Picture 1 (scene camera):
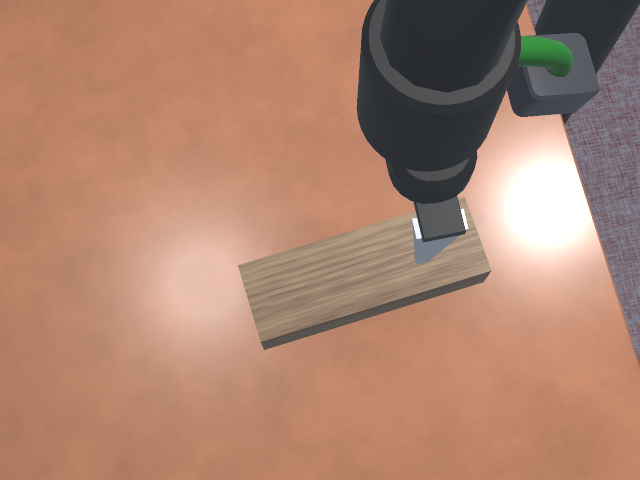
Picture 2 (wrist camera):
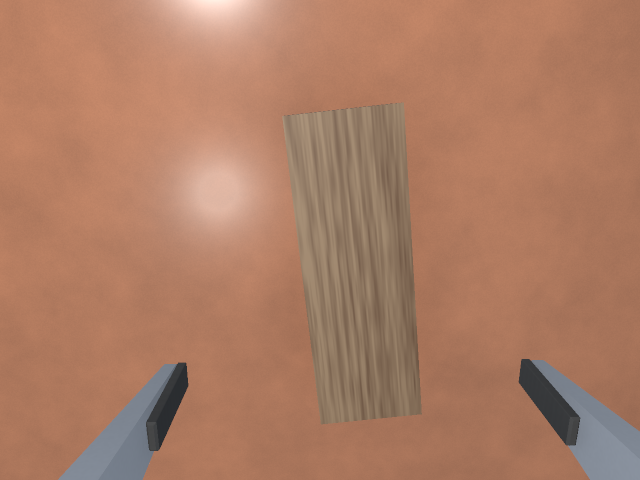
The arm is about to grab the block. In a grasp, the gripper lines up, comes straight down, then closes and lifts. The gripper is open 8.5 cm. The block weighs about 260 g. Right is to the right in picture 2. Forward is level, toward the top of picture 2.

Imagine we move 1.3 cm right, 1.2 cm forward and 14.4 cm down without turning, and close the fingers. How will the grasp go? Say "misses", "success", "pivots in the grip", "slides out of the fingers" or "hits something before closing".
success

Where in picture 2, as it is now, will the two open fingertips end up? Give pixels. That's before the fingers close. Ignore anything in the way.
[277, 211] and [433, 210]

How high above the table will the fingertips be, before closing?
3.0 cm

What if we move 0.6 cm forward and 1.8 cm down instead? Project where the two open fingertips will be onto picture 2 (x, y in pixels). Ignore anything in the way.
[202, 321] and [495, 318]

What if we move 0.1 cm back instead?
[188, 378] and [518, 374]

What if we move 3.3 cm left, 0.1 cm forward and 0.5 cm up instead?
[45, 382] and [392, 378]

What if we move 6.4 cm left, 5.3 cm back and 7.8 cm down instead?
[97, 385] and [288, 383]

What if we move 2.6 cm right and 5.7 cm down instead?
[297, 290] and [523, 288]

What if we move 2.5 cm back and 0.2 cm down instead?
[196, 451] and [506, 447]

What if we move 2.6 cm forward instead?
[179, 278] and [531, 275]
